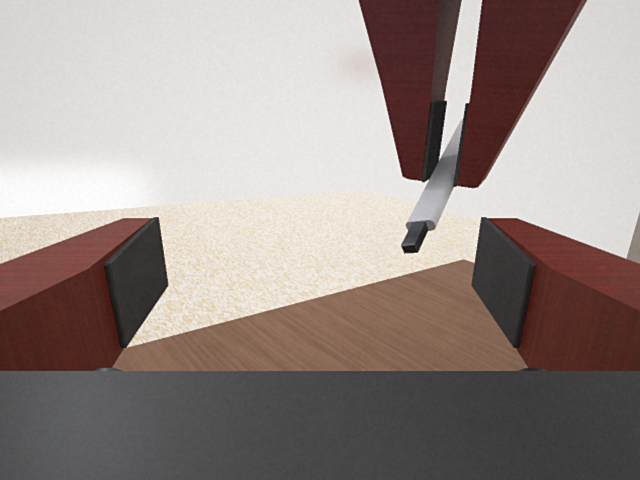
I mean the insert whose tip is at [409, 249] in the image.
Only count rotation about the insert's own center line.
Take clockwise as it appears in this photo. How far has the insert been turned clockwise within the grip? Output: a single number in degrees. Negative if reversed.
-18.9
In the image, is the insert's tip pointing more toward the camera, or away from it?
toward
